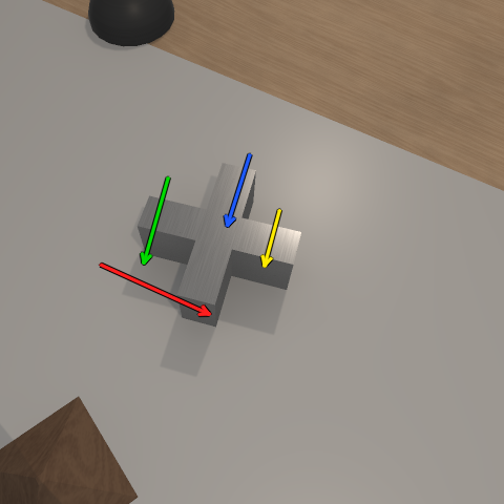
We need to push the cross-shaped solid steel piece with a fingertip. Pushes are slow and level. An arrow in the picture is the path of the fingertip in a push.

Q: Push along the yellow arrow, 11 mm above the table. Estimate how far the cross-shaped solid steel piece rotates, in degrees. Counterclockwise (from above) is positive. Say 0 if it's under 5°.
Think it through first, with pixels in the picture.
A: The push goes from (279, 210) to (264, 265).
In the picture, it goes mostly down.
The center of mass is at (219, 243). Projected to the push's height, it's at (219, 248).
The push's line passes right of the center of mass.
Pushing down, right of the center of mass, turns it clockwise.
Answer: -28
